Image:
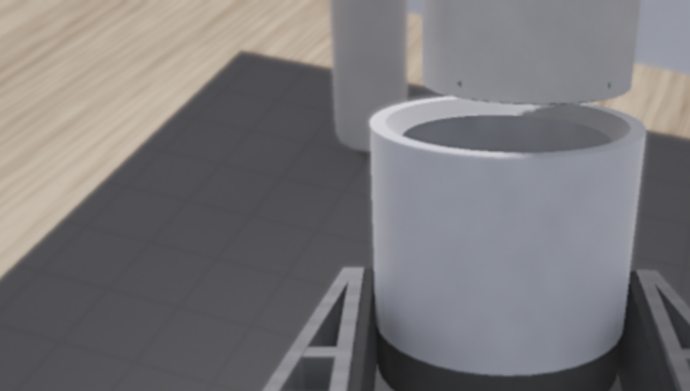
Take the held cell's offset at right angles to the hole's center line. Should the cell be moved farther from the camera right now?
No
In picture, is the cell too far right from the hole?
Yes
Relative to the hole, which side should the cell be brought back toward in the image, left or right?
Left
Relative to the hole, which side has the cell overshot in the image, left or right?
Right
